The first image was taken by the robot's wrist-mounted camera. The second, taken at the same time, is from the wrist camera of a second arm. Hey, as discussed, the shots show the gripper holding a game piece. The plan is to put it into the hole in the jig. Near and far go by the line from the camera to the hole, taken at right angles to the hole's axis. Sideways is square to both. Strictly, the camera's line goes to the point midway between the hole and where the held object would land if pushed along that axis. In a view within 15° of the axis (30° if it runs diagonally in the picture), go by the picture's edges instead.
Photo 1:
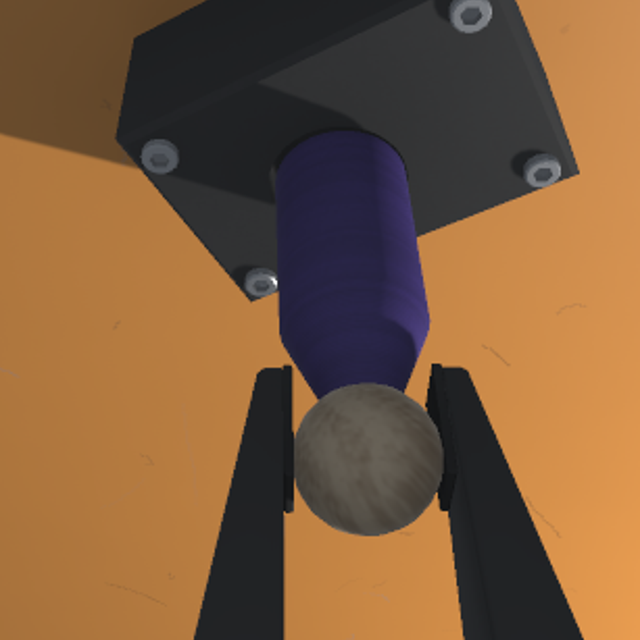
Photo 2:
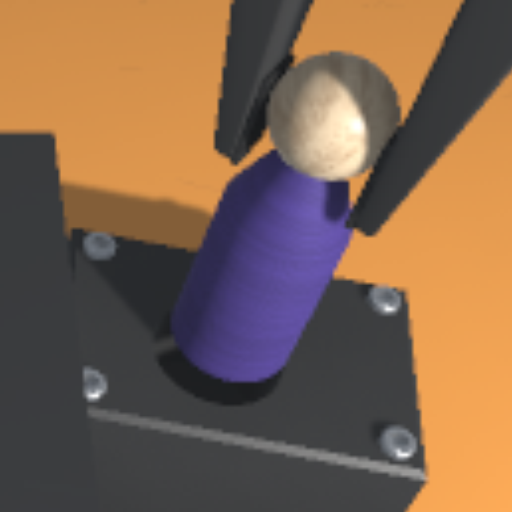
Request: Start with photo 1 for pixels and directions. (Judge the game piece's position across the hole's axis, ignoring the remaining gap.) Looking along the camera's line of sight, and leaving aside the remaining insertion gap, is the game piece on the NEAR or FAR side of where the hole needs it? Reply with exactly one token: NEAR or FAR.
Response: NEAR
